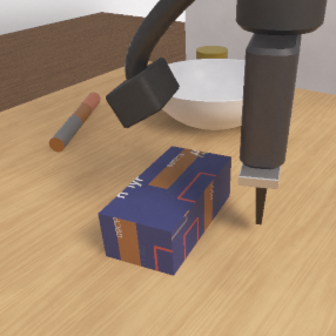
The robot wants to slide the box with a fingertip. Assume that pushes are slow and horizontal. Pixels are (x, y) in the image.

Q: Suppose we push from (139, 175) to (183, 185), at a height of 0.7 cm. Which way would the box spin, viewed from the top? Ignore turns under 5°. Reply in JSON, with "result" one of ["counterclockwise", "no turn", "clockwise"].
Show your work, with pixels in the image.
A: In the image, it goes mostly right.
The center of mass is at (172, 203). Projected to the push's height, it's at (173, 215).
The push's line passes above the center of mass.
Pushing right, above the center of mass, turns it clockwise.
Answer: {"result": "clockwise"}
